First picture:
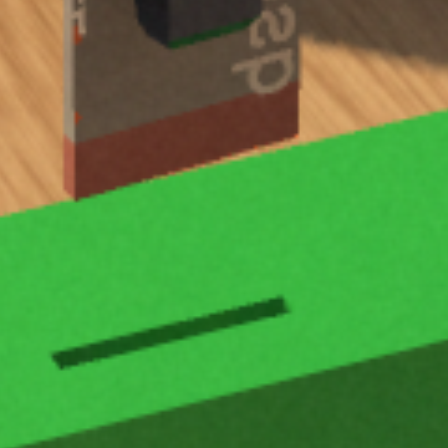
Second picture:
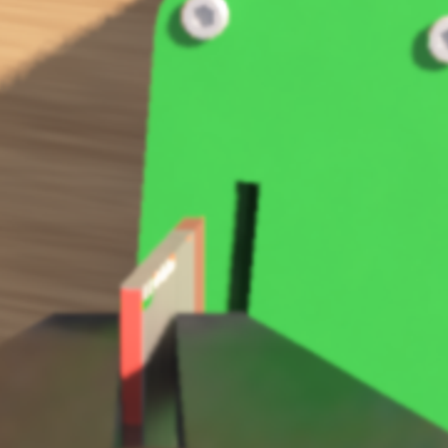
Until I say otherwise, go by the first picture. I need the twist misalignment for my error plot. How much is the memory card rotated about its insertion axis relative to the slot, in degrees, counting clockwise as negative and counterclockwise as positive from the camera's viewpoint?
4°
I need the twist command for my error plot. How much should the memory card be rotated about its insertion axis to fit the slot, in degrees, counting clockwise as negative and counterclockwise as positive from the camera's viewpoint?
-4°
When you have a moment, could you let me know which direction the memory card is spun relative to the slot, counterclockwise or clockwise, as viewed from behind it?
Counterclockwise
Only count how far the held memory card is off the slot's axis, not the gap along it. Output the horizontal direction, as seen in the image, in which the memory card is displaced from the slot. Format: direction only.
right
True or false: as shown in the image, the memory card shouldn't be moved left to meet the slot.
False
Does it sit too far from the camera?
No.
